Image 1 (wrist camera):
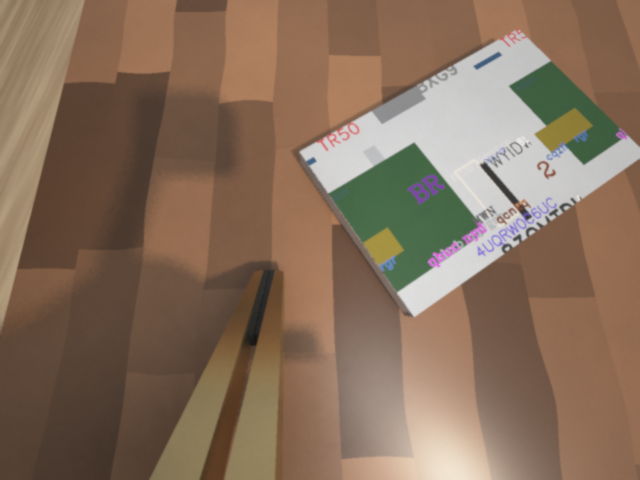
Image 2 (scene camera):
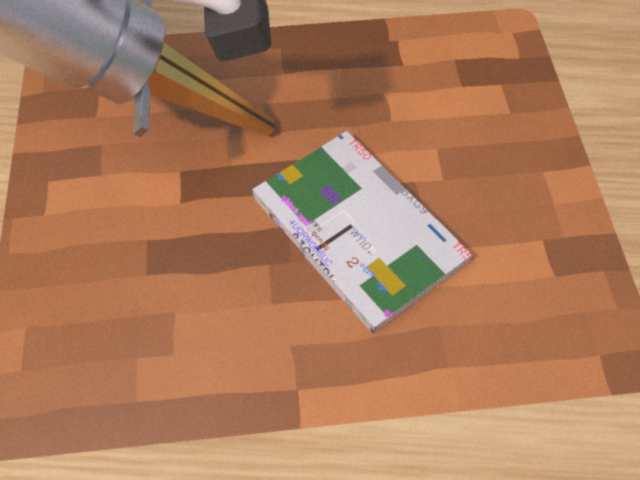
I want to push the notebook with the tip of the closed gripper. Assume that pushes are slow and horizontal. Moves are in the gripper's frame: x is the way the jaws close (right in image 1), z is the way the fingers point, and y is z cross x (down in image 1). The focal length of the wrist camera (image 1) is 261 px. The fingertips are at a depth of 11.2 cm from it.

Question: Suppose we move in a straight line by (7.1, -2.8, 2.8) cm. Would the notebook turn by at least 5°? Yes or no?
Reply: No
